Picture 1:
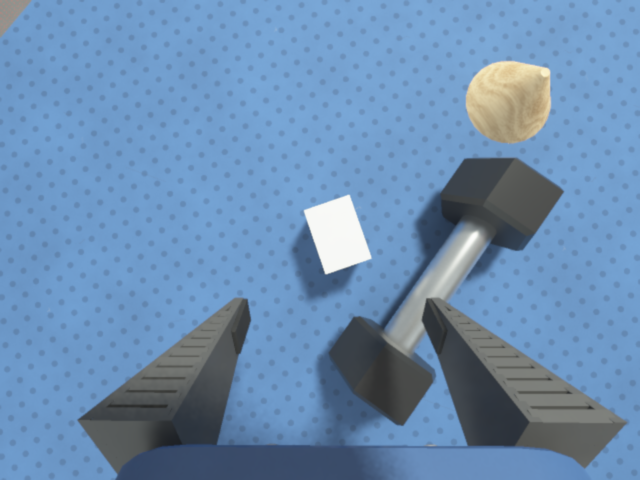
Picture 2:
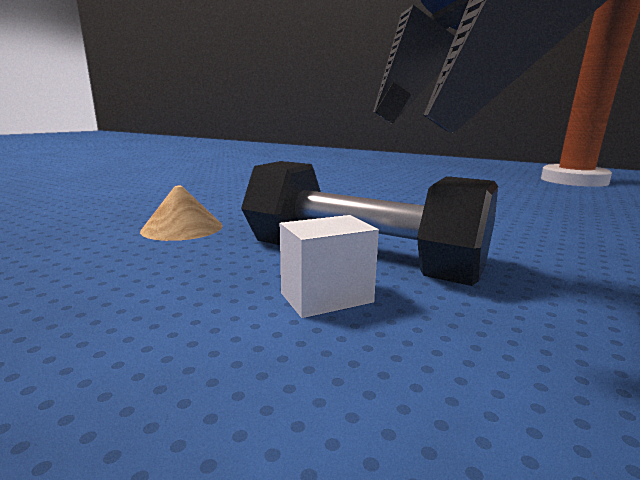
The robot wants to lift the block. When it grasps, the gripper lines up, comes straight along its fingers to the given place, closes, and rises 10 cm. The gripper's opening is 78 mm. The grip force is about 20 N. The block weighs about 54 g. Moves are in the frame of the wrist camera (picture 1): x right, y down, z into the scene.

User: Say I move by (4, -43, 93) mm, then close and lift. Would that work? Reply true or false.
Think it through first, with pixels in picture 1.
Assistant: Open fingertips: (285, 224) and (384, 224)
Their height above the table: 7 mm
Way in: clear.
The fingers overlap it by 45 mm from their tips.
Width at the pads: 41 mm
Once gripped, the pads press on it head-on.
Weight: about 54 g
Center of mass: (335, 236)
The pads can hold that.
Answer: true
